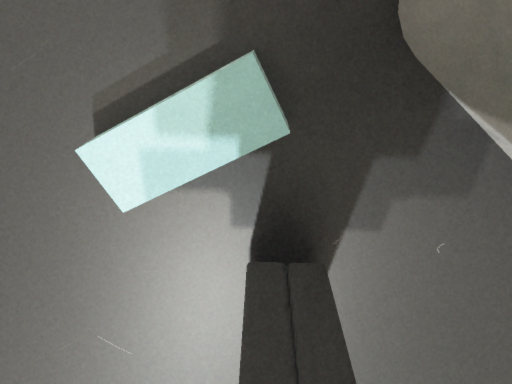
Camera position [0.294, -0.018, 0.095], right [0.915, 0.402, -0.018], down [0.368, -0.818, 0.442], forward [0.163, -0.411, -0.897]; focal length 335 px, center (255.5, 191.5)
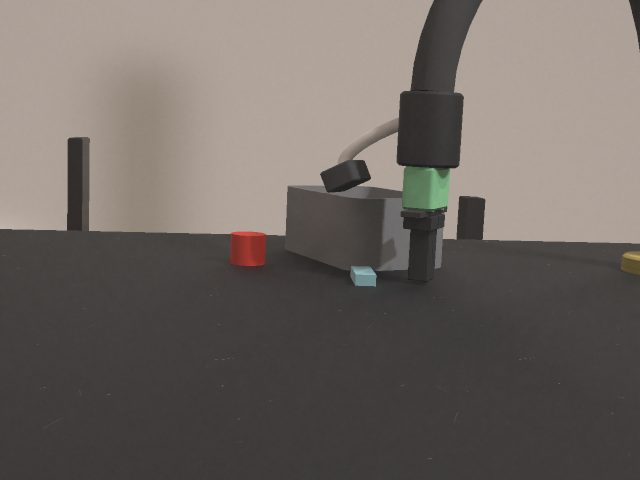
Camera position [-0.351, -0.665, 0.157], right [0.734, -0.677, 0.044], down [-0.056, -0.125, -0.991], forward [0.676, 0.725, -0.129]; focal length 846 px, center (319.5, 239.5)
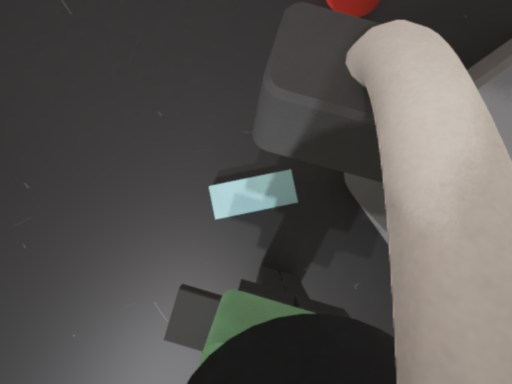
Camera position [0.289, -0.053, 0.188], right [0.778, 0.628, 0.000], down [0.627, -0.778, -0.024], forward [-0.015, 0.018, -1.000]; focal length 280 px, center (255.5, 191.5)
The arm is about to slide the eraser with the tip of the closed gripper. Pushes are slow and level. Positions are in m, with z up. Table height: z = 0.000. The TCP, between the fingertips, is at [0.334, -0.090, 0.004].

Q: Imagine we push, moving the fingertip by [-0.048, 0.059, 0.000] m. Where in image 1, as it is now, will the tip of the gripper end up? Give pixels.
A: [215, 62]

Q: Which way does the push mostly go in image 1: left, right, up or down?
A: up

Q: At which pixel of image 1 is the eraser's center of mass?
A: [185, 135]

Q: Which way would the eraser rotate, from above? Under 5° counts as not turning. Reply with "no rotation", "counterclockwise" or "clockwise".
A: counterclockwise

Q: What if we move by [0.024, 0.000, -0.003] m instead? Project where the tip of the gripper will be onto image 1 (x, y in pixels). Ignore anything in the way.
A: [342, 300]

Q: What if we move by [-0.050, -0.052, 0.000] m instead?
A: [112, 338]

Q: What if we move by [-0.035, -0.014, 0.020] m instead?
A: [162, 326]
